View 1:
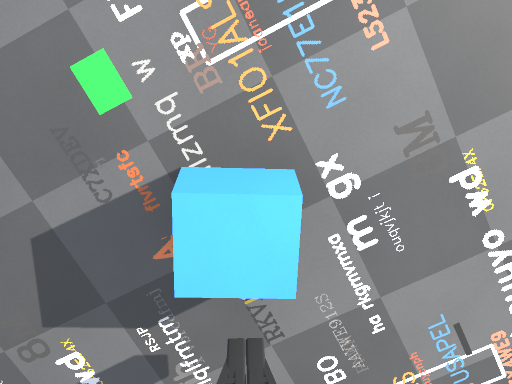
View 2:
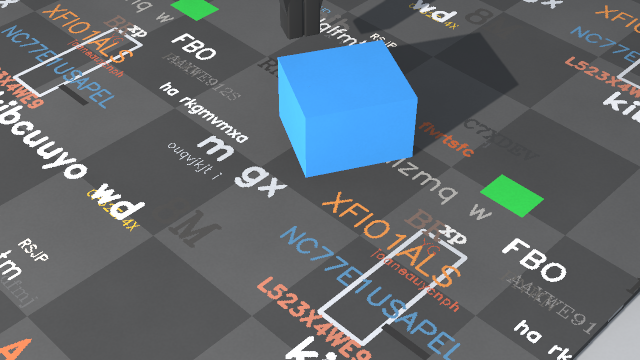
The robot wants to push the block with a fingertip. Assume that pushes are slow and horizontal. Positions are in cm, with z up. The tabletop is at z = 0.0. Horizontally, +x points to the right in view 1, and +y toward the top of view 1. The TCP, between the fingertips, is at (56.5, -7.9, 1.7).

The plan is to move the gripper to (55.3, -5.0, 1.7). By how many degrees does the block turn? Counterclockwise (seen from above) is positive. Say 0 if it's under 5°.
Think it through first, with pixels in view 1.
The push goes from (245, 350) to (209, 273).
In view 1, it goes mostly up.
The center of mass is at (236, 230). Projected to the push's height, it's at (236, 237).
The push's line passes left of the center of mass.
Pushing up, left of the center of mass, turns it clockwise.
Answer: -9
